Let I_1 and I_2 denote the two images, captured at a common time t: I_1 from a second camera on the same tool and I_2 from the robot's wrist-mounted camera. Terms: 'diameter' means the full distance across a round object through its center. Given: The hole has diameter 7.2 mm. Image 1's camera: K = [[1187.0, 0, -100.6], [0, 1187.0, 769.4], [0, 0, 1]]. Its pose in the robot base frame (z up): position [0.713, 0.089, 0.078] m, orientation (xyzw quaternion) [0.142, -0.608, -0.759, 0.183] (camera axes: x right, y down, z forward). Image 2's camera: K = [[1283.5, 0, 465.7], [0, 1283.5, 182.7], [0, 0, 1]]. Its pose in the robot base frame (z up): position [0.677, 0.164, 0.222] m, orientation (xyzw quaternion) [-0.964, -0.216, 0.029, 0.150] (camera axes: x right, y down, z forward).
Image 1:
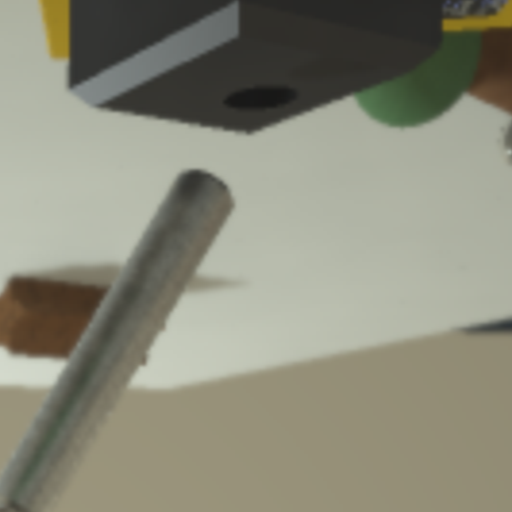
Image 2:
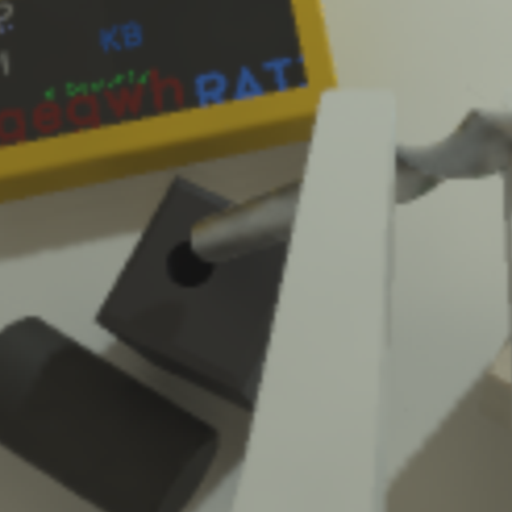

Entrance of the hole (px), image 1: (261, 98)
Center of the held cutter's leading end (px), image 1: (208, 186)
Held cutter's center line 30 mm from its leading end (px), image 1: (54, 446)
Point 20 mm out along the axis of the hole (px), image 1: (249, 312)
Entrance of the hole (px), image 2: (190, 263)
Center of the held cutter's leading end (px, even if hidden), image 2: (211, 240)
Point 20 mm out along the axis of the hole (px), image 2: (160, 227)
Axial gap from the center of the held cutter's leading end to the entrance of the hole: 7.7 mm
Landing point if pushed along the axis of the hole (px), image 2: (221, 253)
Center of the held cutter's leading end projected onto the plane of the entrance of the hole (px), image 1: (212, 103)
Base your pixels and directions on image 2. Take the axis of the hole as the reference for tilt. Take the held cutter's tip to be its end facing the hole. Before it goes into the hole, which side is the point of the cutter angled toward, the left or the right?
It's angled toward the left.
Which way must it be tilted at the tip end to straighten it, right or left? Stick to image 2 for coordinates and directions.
right
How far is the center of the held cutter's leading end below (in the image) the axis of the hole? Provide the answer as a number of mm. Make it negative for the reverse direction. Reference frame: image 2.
-1.6
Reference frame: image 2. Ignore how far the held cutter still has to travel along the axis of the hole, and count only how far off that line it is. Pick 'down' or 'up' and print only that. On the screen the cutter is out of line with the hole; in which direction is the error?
up
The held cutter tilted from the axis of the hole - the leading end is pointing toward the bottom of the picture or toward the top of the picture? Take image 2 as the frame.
Up
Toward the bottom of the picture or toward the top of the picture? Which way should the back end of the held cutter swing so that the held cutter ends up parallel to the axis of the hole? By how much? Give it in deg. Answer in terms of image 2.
Up, 5°
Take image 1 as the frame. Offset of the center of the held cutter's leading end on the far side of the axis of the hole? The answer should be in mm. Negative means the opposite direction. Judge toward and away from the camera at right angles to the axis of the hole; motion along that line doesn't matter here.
0.3
